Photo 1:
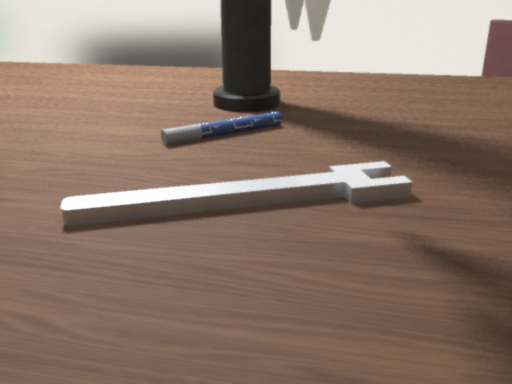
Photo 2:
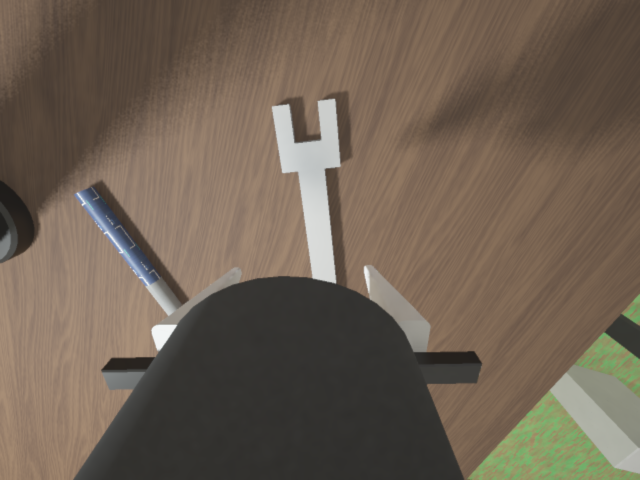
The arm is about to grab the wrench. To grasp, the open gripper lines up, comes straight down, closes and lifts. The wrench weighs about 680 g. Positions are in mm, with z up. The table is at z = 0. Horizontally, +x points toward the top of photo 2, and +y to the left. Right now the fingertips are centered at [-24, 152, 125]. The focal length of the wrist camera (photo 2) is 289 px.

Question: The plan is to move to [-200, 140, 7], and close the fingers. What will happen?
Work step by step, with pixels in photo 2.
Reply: Open fingertips: [294, 354] and [351, 353]
Their height above the table: 7 mm
Way in: clear.
The fingers overlap it by 6 mm from their tips.
Width at the pads: 21 mm
Once gripped, the pads press on it head-on.
Weight: about 680 g
Center of mass: [320, 242], 140 mm horizontally from the middle of where it's gripped
That's more twist than the pads can resist.
Answer: It swings in the fingers, since they grip too far from its center of mass.

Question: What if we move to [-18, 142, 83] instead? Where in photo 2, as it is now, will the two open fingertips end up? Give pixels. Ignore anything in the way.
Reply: [271, 231] and [371, 229]

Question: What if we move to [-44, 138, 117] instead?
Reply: [272, 295] and [384, 293]
